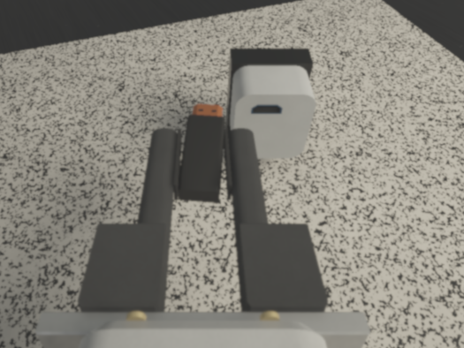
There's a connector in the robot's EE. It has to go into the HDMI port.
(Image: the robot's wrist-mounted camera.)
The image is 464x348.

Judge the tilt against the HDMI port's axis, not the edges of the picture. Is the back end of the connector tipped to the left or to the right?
left
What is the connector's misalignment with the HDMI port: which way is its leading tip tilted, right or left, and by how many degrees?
Right, 5 degrees
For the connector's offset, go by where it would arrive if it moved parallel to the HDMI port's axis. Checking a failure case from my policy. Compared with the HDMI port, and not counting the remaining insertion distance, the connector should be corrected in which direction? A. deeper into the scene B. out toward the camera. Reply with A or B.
A
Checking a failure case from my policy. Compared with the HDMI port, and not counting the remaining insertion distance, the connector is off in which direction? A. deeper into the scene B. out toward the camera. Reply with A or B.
B
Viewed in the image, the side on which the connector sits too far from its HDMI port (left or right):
Left
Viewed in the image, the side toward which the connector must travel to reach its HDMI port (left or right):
Right
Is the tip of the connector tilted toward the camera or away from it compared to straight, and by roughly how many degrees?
Toward the camera, 3°
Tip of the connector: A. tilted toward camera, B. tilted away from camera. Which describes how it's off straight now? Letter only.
A
